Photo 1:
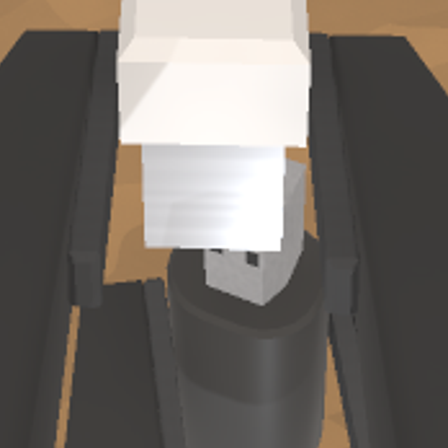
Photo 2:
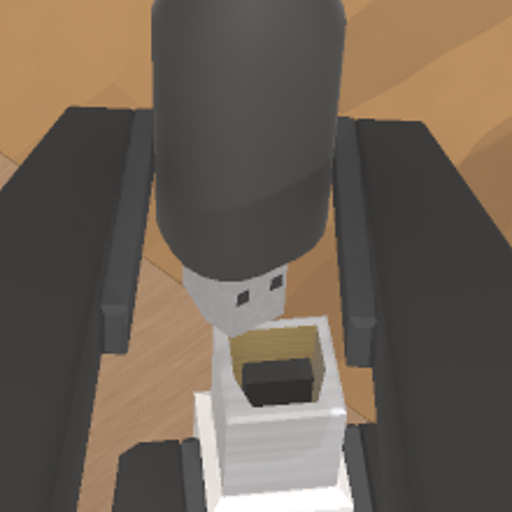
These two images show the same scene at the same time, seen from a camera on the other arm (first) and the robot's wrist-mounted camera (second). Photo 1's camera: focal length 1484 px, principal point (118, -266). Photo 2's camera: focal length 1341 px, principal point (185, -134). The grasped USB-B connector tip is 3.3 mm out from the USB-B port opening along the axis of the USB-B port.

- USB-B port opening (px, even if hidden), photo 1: (212, 200)
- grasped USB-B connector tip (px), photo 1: (249, 178)
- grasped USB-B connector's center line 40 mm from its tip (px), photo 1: (247, 441)
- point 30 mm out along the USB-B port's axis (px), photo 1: (212, 412)
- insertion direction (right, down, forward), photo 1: [-0.03, -0.84, -0.54]
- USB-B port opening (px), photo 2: (278, 365)
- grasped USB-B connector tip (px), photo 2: (238, 297)
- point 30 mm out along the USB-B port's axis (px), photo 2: (297, 150)
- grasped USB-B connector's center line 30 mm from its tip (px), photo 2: (246, 74)
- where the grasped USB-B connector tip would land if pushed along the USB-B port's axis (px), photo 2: (237, 318)
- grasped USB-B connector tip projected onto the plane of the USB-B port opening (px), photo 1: (249, 152)

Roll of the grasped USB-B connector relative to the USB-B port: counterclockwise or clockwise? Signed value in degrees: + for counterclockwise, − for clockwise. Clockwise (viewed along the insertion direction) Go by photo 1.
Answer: 23

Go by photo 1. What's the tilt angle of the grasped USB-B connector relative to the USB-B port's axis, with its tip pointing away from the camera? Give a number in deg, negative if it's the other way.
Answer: 0

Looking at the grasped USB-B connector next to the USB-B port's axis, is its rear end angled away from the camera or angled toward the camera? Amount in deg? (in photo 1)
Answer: 0 degrees

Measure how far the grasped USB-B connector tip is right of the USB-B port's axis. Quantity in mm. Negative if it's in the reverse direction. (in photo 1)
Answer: 3

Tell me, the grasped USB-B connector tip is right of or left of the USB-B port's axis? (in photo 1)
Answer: right

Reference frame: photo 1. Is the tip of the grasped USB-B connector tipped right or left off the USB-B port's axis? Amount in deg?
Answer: left, 1 degree

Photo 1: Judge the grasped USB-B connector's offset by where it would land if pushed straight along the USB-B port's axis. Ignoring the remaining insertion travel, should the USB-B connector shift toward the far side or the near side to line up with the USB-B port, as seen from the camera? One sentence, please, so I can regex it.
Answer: It should shift toward the near side.

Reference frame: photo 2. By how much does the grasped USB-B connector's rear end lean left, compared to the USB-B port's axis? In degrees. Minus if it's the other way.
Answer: 1
